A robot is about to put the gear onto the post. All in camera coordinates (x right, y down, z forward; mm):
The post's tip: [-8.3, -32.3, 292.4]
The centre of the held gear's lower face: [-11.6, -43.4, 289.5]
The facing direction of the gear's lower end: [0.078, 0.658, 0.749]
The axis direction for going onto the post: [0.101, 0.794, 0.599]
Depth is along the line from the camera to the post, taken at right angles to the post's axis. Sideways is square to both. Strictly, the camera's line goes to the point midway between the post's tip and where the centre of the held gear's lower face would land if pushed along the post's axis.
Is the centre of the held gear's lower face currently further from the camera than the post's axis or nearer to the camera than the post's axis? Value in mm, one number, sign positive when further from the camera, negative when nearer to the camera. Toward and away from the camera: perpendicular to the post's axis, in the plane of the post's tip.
4.6

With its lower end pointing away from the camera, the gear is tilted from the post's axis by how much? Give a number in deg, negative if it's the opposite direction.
12

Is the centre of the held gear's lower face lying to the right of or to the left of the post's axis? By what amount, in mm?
Left, 1.8 mm
